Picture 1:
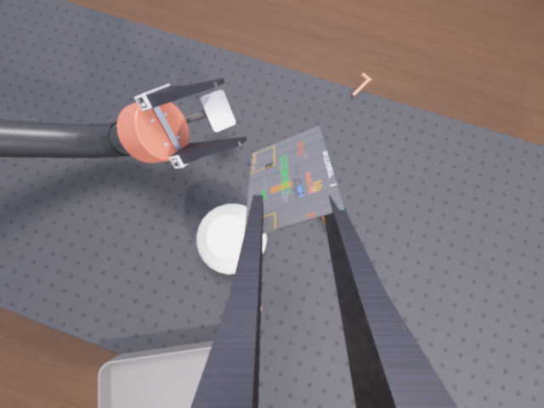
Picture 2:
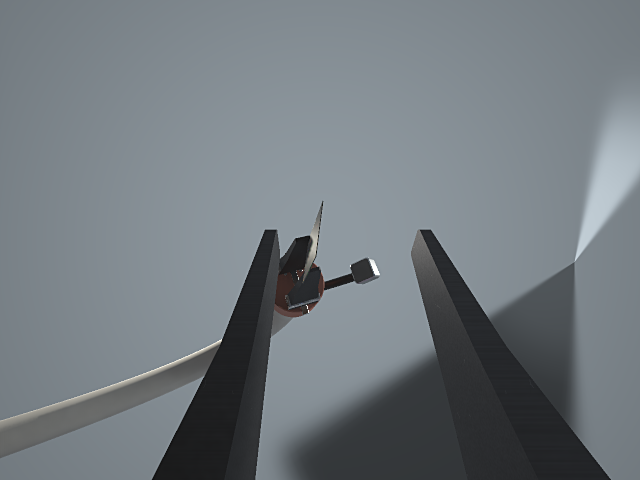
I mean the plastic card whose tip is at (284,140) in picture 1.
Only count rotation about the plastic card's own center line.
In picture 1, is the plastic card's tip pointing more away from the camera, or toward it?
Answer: Away

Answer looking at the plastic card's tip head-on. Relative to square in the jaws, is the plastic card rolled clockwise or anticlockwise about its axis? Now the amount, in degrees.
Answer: Clockwise, 25°

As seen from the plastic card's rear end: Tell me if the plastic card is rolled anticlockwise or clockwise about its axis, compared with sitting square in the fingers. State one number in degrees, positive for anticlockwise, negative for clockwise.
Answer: 25

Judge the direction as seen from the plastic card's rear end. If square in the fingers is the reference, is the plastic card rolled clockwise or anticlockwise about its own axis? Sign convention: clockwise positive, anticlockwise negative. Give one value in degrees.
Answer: -25

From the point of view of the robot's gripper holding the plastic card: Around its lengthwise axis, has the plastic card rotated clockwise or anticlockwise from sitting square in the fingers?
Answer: Anticlockwise
